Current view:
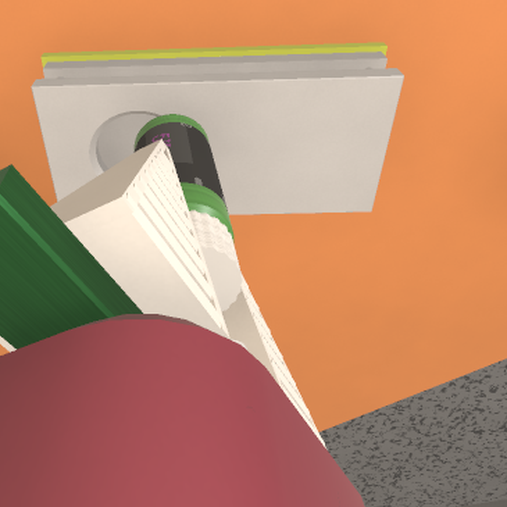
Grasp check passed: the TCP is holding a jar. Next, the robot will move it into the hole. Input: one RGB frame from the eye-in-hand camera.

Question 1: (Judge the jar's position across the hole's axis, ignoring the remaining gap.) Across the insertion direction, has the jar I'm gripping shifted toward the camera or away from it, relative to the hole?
It has shifted toward the camera.
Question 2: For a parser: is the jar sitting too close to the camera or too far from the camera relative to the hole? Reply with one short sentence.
It is too close to the camera.
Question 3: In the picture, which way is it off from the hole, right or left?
right
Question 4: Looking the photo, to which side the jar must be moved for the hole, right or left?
Left
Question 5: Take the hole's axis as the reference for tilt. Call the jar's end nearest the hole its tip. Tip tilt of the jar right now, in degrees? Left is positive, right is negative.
+5°
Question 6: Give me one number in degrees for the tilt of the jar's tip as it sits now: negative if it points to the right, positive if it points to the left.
+5°
